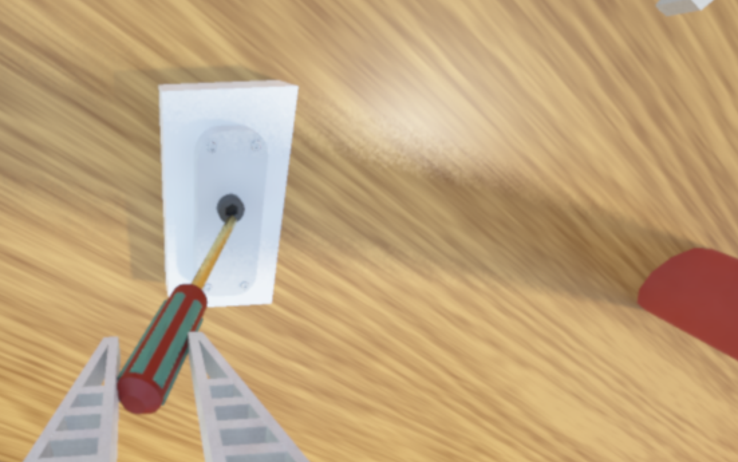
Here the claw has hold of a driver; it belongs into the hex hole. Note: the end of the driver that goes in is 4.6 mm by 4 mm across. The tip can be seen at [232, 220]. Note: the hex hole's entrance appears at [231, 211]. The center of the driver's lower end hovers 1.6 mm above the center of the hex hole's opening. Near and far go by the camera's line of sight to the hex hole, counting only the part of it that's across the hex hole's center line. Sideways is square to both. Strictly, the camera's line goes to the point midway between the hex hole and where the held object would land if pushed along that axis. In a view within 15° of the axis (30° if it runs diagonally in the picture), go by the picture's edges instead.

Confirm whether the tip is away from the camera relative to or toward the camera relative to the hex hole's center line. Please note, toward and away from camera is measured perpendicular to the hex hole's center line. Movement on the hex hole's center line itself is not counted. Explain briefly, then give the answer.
Tip at [232, 220], hex hole at [231, 211]
Gap along the axis ≈ 1.6 mm
Pushed straight in, it lands at [231, 219]
Its miss has a component of 6.5 px away from the camera
Scale that way ≈ 2.26 px/mm
Offset = 6.5 / 2.26 = 2.9 mm
Answer: Away

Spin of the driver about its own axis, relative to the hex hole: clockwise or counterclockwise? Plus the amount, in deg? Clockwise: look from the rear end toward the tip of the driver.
Unclear from this view: probably between 23° clockwise and 7° counterclockwise. A closer look or another angle would help.

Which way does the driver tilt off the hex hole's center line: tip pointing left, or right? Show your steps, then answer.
Tip at [232, 220]
50 mm back along its center line: [201, 278]
If it were straight, that would be at [258, 270]
The difference has a component of 54.0 px left
At about 3.03 px/mm, that's 54.0 / 3.03 = 17.8 mm
Its rear end leans asin(17.8 / 50) = 21° that way, so its tip points right
Answer: Right

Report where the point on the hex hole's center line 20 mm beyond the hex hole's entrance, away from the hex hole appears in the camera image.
[240, 227]

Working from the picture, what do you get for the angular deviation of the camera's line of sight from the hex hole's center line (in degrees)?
21

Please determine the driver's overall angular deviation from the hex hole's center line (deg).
22
